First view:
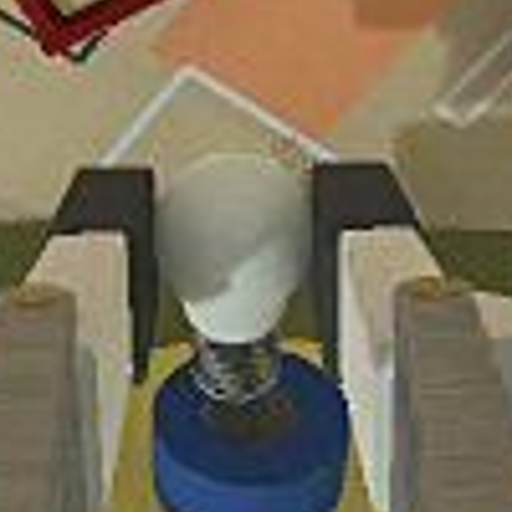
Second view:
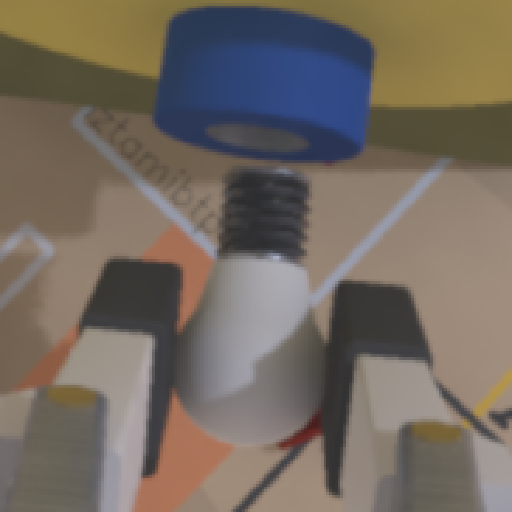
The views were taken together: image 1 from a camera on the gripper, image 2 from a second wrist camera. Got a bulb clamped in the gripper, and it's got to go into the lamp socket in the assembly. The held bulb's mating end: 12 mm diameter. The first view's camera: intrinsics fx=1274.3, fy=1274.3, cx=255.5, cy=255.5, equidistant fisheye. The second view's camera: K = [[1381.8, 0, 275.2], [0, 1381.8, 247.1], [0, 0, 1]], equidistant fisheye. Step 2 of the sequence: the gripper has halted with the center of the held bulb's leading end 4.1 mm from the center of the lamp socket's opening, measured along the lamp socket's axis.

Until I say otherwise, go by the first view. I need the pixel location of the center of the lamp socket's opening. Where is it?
(251, 412)

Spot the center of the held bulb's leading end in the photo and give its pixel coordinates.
(235, 370)

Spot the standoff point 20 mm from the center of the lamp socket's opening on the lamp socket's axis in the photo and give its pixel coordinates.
(257, 300)

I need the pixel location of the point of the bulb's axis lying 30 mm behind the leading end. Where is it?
(232, 201)

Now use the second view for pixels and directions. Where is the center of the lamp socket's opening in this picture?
(257, 138)

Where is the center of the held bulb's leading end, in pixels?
(268, 177)

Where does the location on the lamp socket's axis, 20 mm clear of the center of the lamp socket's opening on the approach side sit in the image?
(235, 293)

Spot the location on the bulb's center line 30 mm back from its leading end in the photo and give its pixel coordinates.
(246, 409)

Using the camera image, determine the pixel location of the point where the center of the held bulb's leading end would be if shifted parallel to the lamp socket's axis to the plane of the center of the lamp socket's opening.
(272, 147)

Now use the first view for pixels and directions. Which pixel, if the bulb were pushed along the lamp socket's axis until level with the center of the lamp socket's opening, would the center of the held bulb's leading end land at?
(235, 391)

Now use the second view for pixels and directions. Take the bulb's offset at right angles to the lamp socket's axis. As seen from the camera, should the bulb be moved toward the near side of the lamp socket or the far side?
near

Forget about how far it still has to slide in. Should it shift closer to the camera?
Yes

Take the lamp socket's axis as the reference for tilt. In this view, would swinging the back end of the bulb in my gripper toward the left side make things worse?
No

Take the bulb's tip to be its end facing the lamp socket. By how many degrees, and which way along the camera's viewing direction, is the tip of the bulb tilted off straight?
4° away from the camera

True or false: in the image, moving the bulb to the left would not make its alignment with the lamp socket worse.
True

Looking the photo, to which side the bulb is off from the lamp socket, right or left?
Right
